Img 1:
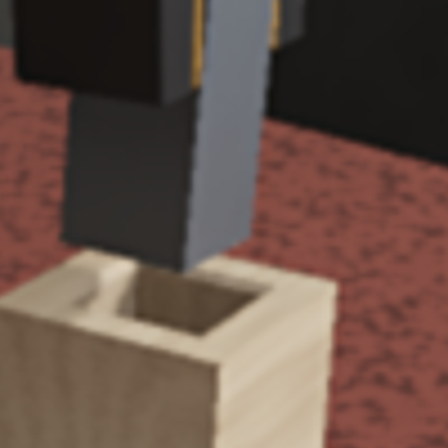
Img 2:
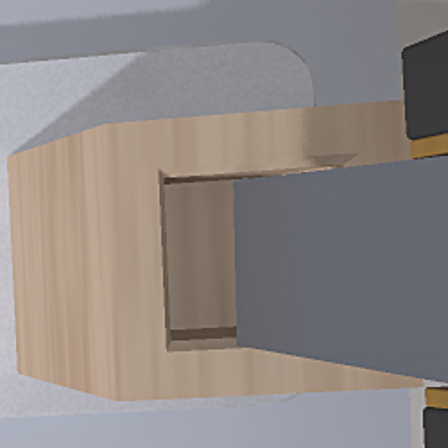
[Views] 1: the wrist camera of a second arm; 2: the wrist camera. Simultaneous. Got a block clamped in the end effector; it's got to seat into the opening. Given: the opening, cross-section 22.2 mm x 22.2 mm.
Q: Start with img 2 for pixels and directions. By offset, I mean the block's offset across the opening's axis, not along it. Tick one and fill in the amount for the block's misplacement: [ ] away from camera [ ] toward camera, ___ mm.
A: Away from camera, 3 mm

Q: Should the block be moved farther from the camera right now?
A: No

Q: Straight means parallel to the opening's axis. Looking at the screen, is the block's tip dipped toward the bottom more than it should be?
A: No

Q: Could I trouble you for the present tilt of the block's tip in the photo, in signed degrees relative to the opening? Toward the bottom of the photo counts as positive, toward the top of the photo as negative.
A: -2°

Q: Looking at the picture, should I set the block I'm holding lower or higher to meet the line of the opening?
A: higher

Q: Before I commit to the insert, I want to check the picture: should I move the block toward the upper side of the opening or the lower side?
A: Move it toward the upper side in the picture.
